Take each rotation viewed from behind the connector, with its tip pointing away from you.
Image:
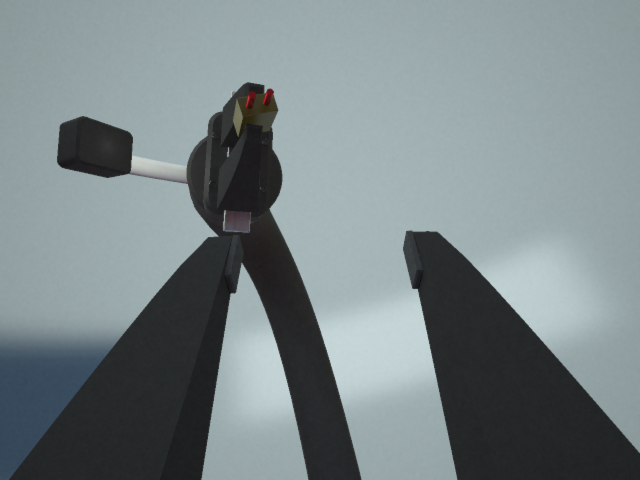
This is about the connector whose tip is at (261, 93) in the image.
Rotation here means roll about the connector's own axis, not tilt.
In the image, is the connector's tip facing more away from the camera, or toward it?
Toward
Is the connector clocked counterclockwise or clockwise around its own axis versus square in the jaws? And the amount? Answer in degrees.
20 degrees clockwise
